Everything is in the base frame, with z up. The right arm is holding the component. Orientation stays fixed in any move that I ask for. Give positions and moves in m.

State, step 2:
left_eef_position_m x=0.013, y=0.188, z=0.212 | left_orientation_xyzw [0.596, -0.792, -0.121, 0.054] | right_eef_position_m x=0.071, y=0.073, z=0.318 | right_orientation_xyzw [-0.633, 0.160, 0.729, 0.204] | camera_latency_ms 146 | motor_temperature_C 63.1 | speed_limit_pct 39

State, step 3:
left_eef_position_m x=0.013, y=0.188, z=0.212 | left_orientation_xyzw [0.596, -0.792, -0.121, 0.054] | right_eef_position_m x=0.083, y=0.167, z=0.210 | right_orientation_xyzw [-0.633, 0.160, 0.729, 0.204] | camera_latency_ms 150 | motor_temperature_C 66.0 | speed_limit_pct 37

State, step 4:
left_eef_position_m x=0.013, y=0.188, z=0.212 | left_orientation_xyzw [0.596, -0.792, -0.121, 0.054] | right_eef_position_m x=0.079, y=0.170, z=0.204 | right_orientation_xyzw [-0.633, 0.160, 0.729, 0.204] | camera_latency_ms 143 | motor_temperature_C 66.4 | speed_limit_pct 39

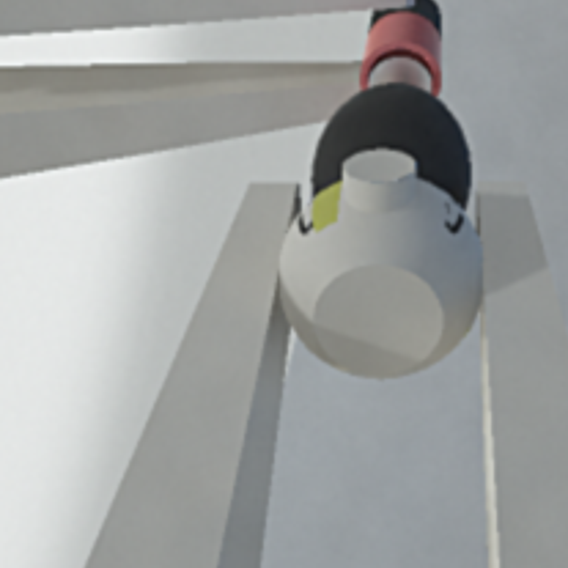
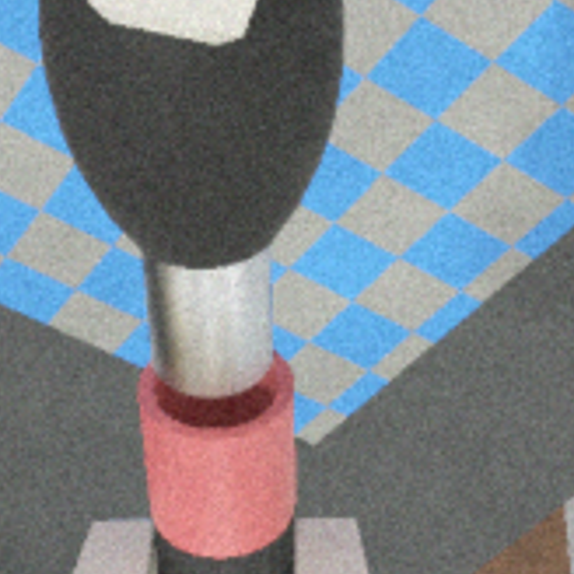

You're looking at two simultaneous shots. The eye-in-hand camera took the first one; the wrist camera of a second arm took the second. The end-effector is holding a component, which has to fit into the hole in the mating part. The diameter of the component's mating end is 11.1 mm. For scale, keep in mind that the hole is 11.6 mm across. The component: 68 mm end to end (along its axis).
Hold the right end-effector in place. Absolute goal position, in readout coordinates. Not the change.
x=0.079, y=0.170, z=0.204
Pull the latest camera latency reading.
143 ms
